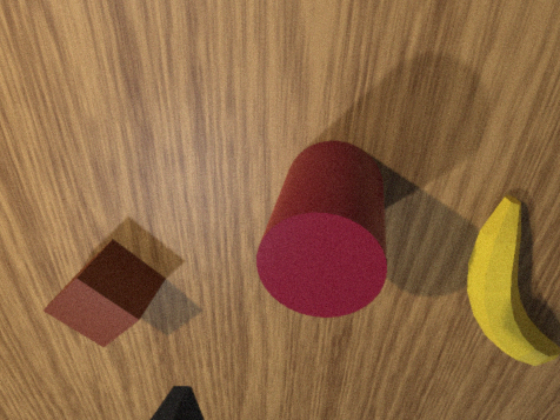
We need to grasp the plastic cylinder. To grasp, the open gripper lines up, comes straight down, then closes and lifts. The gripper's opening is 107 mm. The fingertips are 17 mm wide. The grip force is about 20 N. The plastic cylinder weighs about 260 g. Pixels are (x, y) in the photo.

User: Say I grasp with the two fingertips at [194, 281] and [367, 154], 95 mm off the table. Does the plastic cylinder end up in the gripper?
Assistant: No.
